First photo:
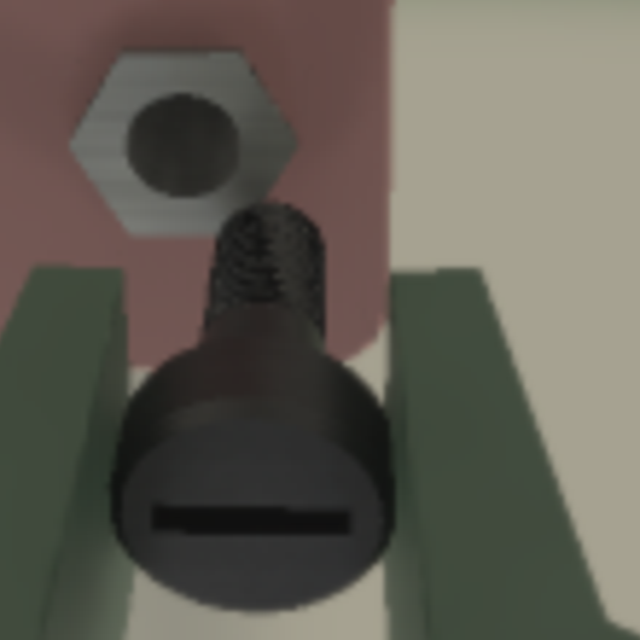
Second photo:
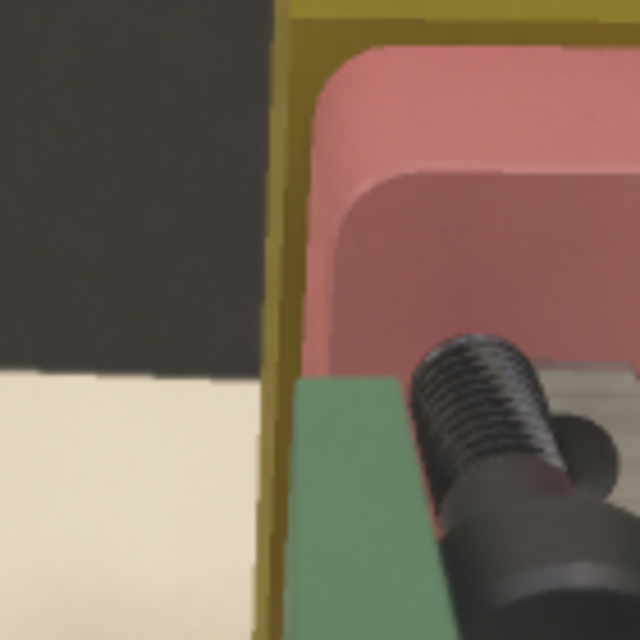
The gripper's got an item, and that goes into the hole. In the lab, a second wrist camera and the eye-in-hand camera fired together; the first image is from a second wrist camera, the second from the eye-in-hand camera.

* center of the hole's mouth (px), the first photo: (183, 147)
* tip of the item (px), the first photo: (269, 247)
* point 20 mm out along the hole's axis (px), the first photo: (167, 287)
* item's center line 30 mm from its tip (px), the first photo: (251, 511)
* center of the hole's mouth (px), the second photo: (554, 470)
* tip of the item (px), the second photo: (471, 388)
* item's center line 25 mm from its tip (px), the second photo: (544, 631)
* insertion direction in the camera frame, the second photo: [0.01, -0.54, 0.84]
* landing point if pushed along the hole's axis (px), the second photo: (468, 371)
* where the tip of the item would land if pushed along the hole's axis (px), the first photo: (269, 233)
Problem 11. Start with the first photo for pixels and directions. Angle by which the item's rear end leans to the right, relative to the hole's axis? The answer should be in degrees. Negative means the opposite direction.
-2
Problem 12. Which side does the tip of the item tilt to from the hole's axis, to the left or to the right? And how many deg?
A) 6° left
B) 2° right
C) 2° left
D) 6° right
B
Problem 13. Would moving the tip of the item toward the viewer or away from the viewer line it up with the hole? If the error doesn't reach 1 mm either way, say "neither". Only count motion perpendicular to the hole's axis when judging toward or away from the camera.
toward
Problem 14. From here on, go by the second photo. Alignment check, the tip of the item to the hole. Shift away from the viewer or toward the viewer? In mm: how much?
away, 8.4 mm
